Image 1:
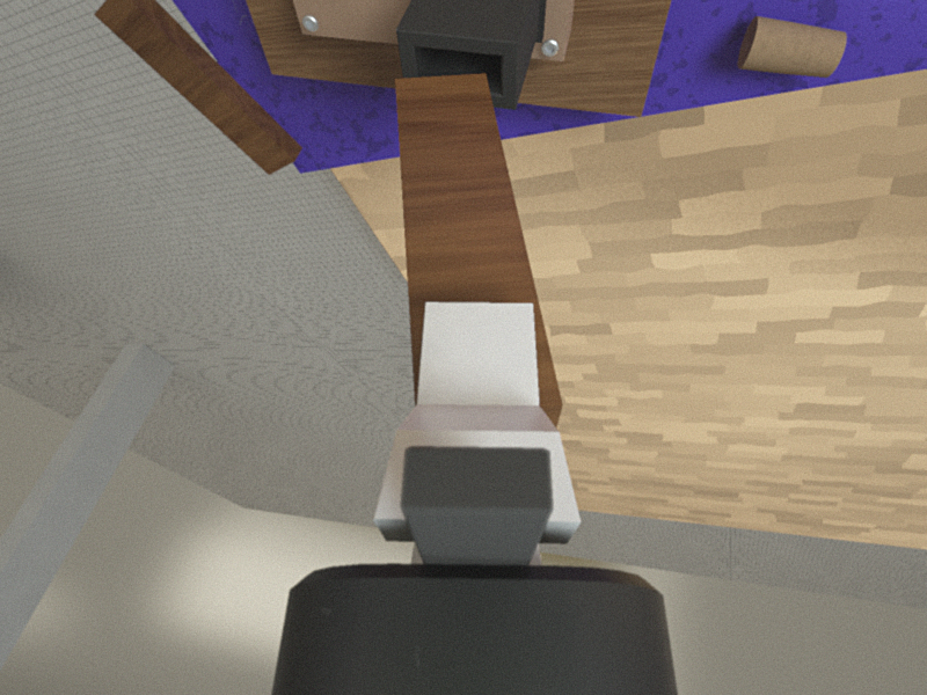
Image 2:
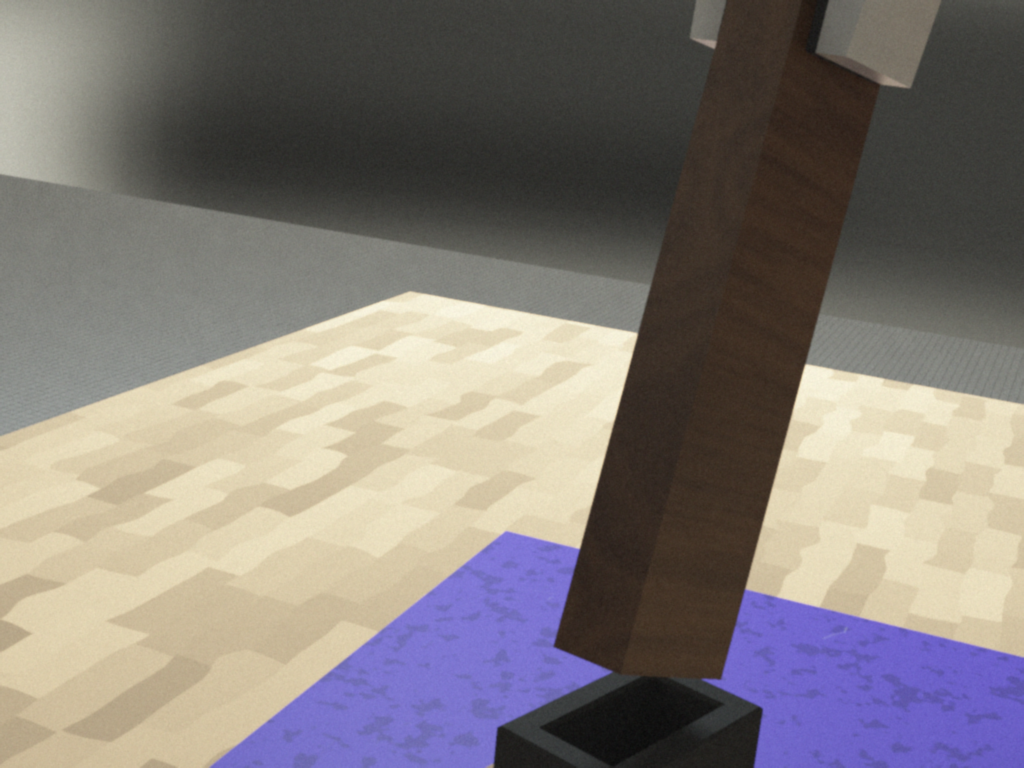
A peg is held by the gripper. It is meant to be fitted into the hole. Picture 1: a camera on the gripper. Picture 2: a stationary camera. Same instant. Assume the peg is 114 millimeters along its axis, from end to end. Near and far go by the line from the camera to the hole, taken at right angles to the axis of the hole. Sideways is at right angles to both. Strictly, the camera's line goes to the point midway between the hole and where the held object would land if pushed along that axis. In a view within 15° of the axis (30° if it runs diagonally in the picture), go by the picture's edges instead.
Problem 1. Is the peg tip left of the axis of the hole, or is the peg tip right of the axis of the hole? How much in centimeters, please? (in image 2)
left, 0.02 cm
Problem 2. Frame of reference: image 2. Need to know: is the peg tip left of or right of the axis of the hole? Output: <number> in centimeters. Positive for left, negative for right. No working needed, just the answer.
0.02
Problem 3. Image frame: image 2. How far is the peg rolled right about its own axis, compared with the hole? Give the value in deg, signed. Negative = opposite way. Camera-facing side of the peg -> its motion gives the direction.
-1.5
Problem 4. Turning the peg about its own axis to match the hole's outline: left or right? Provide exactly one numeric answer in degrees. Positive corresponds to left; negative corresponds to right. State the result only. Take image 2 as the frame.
-1.5
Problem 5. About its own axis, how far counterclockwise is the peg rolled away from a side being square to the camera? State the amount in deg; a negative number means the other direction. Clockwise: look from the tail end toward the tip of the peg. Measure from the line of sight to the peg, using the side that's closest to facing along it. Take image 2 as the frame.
-33.0
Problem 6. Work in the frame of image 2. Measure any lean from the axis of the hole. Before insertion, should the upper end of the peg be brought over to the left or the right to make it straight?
left
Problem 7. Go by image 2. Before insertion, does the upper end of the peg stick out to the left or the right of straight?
right
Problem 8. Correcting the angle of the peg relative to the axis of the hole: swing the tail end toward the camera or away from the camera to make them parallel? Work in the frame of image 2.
toward
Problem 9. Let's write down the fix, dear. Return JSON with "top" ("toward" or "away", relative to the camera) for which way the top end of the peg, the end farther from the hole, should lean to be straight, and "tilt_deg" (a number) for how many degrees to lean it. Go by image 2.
{"top": "toward", "tilt_deg": 18.0}
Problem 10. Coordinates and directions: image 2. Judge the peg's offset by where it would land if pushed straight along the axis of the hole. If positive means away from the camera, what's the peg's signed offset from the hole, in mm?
-3.2 mm
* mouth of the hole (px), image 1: (457, 72)
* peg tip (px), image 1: (441, 95)
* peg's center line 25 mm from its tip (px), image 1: (448, 145)
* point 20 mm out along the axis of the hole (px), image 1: (442, 111)
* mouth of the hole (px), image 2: (634, 715)
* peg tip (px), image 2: (639, 664)
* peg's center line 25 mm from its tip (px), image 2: (683, 501)
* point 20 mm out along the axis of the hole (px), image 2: (649, 596)
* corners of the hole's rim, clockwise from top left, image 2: (545, 727), (654, 673), (718, 704), (611, 763)
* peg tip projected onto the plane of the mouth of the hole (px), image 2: (631, 725)
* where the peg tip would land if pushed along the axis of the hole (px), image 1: (449, 75)
